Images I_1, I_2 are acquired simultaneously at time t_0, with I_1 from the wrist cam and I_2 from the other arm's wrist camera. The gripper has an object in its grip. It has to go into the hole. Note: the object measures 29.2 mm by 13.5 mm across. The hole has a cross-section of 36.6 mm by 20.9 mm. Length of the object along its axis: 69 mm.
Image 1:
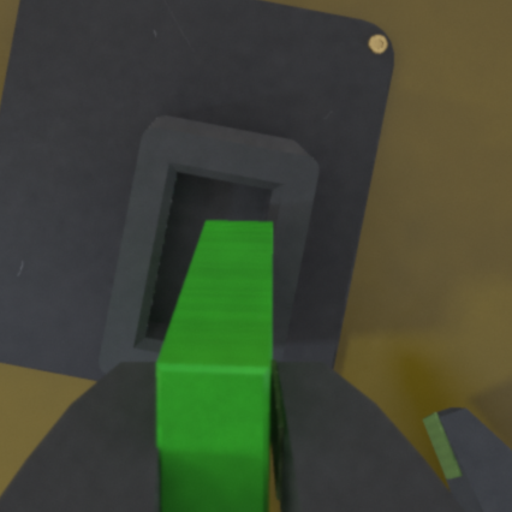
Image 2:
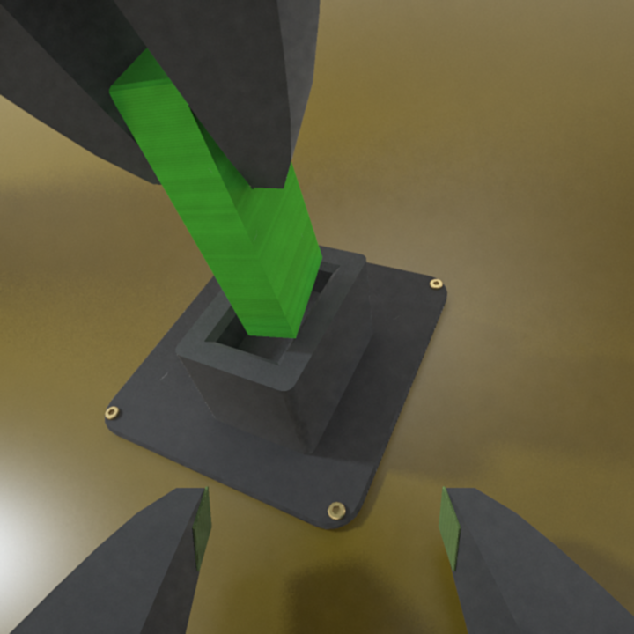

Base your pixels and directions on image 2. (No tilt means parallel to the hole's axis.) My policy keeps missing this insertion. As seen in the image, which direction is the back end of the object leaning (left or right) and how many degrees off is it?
Left, 5.9 degrees
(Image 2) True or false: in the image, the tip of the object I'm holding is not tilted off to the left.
True
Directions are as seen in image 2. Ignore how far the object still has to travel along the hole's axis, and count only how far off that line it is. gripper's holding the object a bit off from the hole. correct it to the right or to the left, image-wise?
to the left
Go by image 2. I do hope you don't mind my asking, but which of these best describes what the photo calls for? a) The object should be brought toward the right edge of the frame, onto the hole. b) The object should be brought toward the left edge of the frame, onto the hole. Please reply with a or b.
b
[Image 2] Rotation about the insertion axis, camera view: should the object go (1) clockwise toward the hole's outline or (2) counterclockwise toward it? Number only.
1
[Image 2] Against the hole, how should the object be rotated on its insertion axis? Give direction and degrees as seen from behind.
Clockwise 10.9°
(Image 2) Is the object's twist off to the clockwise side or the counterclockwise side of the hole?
counterclockwise
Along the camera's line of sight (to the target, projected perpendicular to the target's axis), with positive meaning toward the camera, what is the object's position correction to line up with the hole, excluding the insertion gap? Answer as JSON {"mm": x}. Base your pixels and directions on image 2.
{"mm": -6}
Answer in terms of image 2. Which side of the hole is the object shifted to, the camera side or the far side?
The camera side, 6 mm.
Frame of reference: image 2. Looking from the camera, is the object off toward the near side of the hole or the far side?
Near side
